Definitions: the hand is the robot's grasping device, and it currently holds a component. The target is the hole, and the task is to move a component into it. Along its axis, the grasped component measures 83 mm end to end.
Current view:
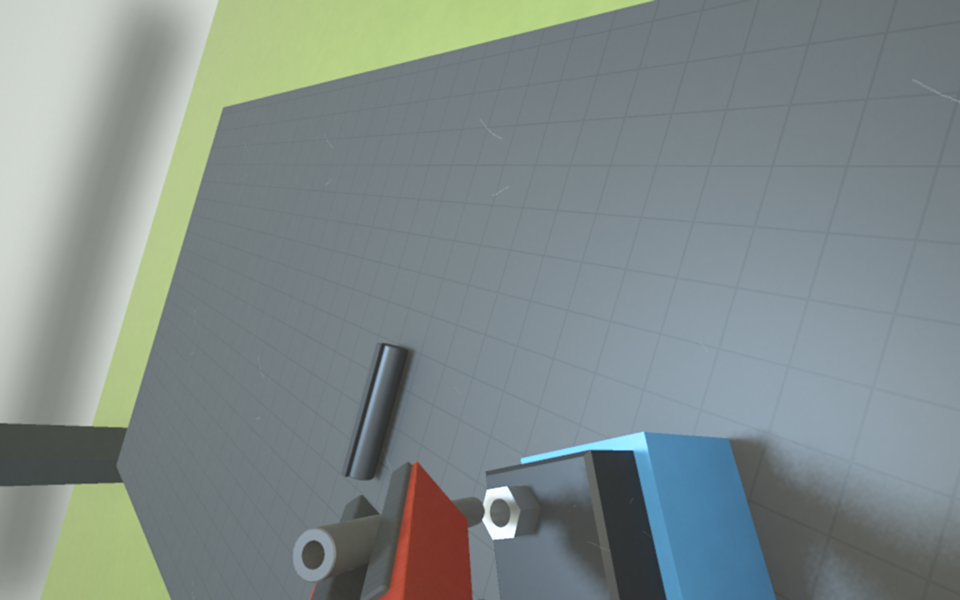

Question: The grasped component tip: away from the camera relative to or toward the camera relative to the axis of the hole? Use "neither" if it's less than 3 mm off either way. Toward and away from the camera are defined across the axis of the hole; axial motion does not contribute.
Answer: Away

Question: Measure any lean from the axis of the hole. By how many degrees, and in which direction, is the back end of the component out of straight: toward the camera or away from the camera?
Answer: 24.6°, toward the camera

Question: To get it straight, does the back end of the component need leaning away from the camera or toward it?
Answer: Away from the camera

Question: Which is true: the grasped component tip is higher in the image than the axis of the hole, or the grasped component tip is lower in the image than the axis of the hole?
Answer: Higher

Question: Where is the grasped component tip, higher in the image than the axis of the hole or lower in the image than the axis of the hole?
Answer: Higher

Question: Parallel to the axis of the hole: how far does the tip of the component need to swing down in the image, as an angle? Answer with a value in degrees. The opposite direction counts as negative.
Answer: 3.1

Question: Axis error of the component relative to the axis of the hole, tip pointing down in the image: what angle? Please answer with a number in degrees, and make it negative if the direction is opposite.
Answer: -3.1
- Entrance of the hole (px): [499, 512]
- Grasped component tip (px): [471, 511]
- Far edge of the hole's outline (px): [489, 514]
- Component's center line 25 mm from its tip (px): [441, 519]
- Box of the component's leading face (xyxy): [459, 496, 484, 526]
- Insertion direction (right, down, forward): [0.68, 0.20, 0.70]
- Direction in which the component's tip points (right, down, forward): [0.31, 0.27, 0.91]
